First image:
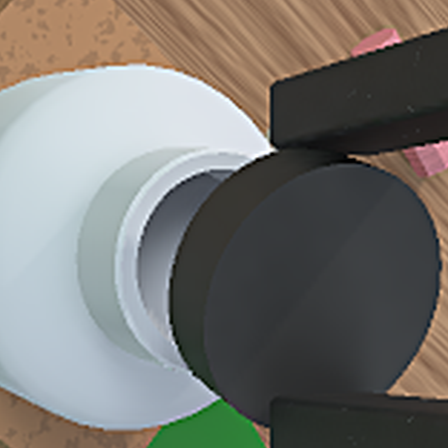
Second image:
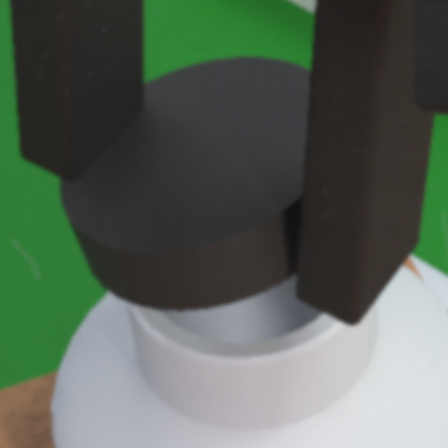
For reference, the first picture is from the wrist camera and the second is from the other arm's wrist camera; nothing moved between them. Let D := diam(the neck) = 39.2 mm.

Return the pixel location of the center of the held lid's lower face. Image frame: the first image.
[288, 278]
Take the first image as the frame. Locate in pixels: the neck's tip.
[222, 264]
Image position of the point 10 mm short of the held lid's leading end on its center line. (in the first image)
[322, 298]
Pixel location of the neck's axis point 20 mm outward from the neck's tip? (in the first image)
[285, 275]
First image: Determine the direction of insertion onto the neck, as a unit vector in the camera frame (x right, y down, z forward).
[-0.51, -0.12, 0.85]
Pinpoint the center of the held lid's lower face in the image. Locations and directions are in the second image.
[222, 208]
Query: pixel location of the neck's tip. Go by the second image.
[248, 262]
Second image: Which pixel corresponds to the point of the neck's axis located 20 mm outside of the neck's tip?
[237, 173]
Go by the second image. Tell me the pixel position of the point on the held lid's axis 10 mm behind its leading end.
[203, 158]
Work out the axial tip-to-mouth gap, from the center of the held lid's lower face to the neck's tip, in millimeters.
15.3 mm
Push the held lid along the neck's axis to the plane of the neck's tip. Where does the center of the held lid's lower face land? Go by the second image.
[230, 276]
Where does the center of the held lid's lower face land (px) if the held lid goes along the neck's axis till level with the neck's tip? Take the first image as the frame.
[240, 270]
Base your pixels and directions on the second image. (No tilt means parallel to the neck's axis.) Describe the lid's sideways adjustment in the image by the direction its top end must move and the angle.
Right, 11°
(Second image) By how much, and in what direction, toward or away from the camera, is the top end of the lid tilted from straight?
7° away from the camera
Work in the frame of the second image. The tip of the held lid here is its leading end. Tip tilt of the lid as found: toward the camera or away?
As found, the tip is tilted 7° toward the camera.
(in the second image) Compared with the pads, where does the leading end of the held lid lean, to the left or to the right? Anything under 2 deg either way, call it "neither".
right
